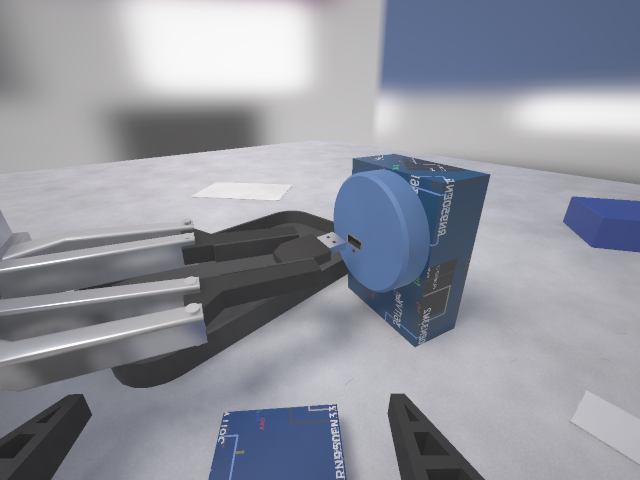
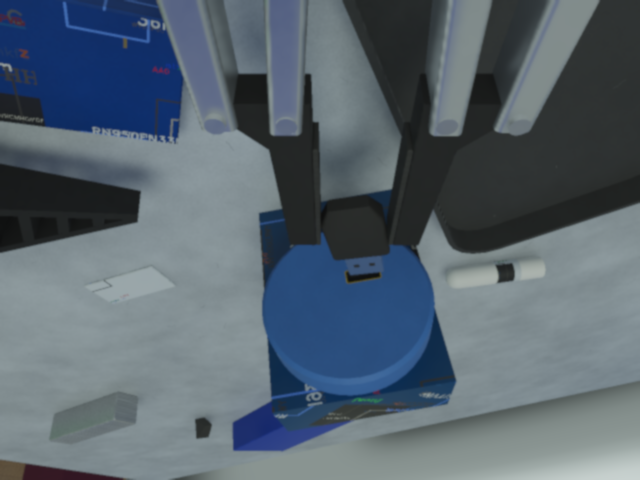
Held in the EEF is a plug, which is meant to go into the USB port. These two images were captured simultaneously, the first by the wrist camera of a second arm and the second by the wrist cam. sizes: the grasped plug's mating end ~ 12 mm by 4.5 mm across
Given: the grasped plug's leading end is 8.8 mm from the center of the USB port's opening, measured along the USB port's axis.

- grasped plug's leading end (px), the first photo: [339, 240]
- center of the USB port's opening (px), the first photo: [354, 242]
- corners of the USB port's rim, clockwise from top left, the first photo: [348, 234], [361, 242], [360, 250], [347, 241]
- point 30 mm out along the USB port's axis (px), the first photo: [305, 254]
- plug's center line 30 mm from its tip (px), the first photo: [290, 257]
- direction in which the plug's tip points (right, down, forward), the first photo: [0.82, -0.29, 0.49]
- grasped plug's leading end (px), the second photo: [366, 268]
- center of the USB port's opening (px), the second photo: [363, 274]
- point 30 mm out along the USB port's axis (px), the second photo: [358, 228]
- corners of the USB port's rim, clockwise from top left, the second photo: [345, 271], [378, 266], [380, 277], [347, 282]
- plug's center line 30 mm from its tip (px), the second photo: [351, 216]
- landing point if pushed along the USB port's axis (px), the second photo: [367, 280]
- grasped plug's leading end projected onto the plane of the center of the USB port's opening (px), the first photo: [353, 236]

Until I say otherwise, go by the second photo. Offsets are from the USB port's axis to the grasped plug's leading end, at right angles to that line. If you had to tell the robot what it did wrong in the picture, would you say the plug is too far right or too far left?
I'd say it's too far right.

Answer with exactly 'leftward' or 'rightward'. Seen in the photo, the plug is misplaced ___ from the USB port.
rightward

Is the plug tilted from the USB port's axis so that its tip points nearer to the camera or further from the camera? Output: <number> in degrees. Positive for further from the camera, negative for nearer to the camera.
-2

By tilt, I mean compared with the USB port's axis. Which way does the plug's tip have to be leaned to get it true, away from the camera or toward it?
Away

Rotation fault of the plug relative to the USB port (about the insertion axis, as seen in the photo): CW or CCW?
CW

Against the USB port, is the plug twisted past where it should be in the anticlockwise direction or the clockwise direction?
clockwise

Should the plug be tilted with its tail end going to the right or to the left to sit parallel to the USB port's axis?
right

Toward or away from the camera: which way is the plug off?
Toward the camera

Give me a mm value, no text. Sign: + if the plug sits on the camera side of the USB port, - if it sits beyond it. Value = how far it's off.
2.6
